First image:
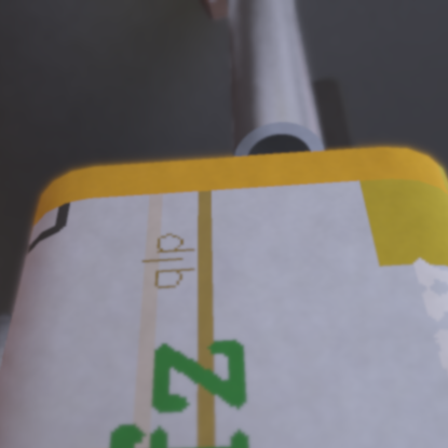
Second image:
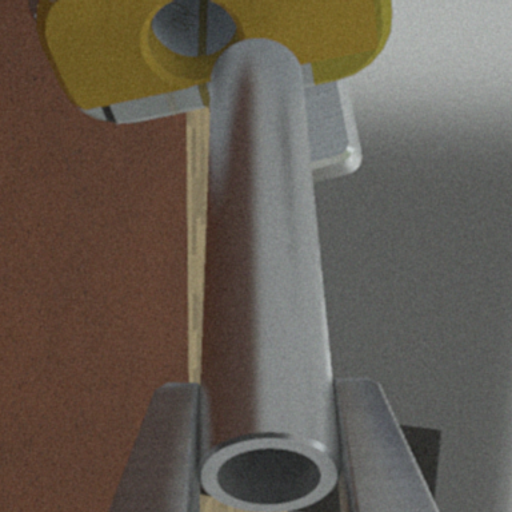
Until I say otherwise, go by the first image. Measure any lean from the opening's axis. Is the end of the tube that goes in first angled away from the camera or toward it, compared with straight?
toward
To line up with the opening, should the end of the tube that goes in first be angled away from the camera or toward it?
away
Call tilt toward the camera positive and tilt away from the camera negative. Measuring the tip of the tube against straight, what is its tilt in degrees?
+4°
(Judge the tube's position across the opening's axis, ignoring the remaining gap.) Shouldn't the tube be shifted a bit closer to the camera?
No
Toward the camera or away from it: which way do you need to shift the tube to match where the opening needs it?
Away
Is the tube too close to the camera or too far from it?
Too close
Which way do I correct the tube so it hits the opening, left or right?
left
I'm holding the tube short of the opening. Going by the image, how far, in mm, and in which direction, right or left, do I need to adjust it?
8.3 mm, left
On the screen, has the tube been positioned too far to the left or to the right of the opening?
It has been positioned too far to the right.
